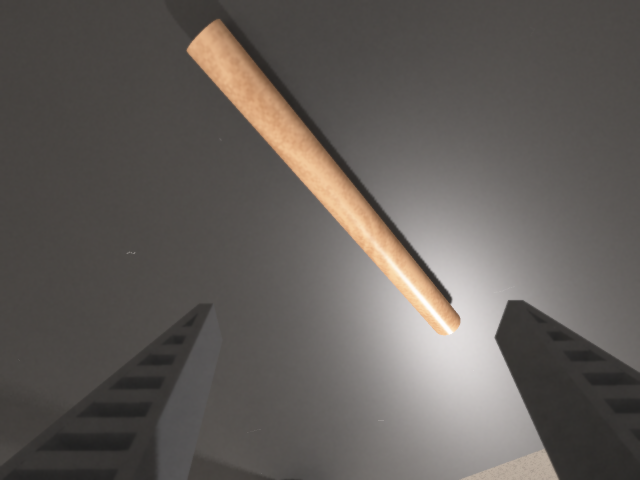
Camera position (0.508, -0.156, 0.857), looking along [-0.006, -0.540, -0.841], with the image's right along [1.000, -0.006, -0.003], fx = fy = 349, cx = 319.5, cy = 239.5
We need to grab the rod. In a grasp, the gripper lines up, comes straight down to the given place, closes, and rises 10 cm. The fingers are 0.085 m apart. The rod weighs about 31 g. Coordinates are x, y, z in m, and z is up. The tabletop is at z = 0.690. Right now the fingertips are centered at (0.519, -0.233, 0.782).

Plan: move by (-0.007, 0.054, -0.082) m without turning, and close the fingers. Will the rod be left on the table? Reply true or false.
true

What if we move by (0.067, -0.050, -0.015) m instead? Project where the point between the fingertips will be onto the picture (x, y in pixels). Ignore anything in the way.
(511, 380)

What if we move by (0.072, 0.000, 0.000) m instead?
(598, 320)
